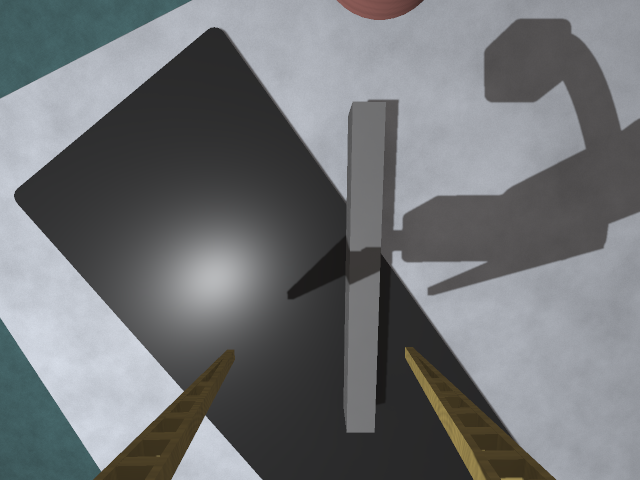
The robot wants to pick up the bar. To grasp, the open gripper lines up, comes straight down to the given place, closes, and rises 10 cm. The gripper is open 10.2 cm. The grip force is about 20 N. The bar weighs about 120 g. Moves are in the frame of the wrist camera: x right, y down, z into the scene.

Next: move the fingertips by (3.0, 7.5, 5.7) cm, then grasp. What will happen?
It's held firmly, and lifts cleanly.

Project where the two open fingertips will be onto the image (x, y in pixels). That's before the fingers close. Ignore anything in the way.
(294, 413) and (417, 411)

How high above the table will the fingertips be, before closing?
1.2 cm

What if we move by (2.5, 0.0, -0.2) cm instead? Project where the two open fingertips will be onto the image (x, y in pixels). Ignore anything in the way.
(275, 355) and (447, 353)

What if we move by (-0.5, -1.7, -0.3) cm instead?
(224, 327) and (398, 325)

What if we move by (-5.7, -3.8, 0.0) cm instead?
(139, 291) and (309, 288)

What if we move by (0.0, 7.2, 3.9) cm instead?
(252, 427) and (387, 424)

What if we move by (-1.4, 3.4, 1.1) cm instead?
(219, 400) and (377, 397)

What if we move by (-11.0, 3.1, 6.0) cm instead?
(127, 358) and (249, 356)

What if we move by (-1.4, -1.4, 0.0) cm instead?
(210, 330) and (381, 328)

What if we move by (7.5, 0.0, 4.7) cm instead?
(351, 326) and (479, 324)
